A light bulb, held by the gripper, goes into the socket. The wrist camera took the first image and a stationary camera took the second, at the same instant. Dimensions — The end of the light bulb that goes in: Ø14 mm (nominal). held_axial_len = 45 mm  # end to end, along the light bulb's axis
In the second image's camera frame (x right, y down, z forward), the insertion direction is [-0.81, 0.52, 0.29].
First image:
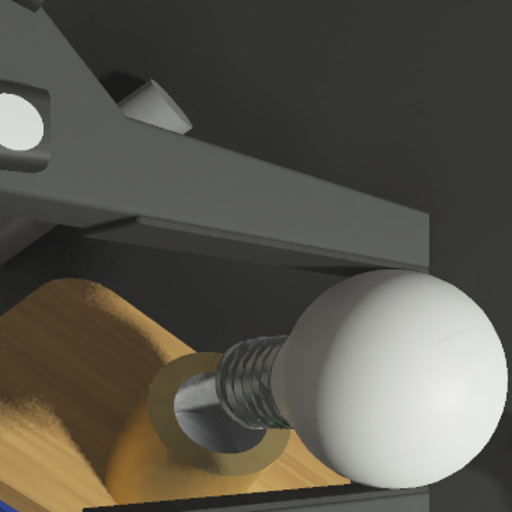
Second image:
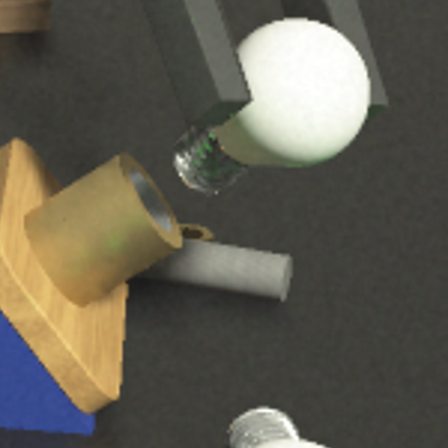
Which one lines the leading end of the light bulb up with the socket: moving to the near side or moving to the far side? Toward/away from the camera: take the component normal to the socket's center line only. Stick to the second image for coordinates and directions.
far side
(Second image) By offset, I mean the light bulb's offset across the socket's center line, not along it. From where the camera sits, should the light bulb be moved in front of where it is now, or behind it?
behind
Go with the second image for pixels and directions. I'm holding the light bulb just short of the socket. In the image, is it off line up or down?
up
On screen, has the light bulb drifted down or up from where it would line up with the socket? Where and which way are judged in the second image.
Up
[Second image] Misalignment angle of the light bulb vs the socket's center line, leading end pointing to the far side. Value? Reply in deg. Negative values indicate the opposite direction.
29
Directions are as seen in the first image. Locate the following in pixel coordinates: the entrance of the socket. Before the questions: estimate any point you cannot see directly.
(222, 412)
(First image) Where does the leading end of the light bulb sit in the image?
(255, 383)
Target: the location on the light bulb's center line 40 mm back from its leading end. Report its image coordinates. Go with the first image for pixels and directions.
(447, 378)
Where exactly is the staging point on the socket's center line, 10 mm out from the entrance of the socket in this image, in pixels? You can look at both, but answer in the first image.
(246, 382)
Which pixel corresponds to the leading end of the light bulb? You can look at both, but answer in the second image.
(198, 165)
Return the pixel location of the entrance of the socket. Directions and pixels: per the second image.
(150, 200)
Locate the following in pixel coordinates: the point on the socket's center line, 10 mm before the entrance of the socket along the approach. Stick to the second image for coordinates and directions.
(191, 174)
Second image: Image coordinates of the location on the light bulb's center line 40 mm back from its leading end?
(324, 71)
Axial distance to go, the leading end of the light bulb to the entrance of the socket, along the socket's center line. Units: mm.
12 mm
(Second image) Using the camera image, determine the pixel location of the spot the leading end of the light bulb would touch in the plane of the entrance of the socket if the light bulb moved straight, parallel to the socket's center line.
(147, 198)
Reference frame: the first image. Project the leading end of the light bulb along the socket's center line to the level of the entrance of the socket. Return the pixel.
(224, 420)
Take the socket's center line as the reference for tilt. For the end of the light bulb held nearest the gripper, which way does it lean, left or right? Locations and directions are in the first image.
right
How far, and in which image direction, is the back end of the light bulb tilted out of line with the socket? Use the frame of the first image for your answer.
26° to the right
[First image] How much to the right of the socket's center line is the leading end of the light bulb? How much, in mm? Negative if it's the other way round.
1
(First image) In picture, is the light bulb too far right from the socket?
Yes
